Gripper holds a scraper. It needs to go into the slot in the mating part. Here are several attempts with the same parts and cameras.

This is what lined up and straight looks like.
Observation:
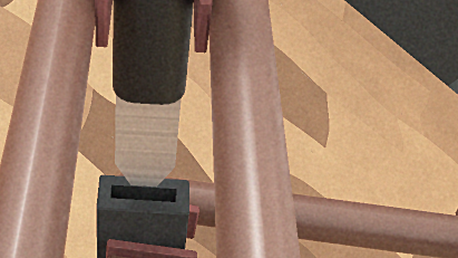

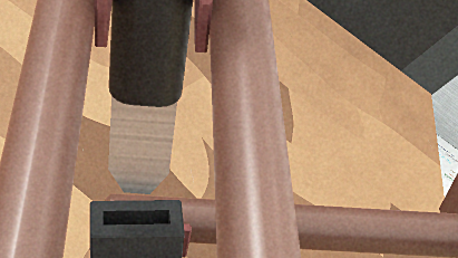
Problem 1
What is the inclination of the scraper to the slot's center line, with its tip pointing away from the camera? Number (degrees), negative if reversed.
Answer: -2
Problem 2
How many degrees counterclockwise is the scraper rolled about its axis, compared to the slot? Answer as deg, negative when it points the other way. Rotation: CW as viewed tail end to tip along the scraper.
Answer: -5
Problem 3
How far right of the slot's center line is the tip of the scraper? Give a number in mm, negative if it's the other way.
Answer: -0.2
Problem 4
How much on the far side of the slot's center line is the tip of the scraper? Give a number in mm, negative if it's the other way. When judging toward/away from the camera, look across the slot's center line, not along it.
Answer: 3.4
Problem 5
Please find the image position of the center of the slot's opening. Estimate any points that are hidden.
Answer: [136, 217]
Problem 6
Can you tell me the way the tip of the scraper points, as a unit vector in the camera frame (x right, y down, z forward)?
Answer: [-0.04, 0.80, 0.60]
